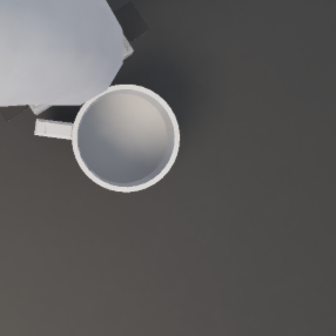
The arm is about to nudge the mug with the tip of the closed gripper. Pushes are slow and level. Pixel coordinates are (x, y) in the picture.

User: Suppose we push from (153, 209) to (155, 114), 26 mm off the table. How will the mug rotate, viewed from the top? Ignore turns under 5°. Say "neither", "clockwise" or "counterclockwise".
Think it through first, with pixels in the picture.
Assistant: In the picture, it goes mostly up.
The center of mass is at (116, 137).
The push's line passes right of the center of mass.
Pushing up, right of the center of mass, turns it counterclockwise.
Answer: counterclockwise
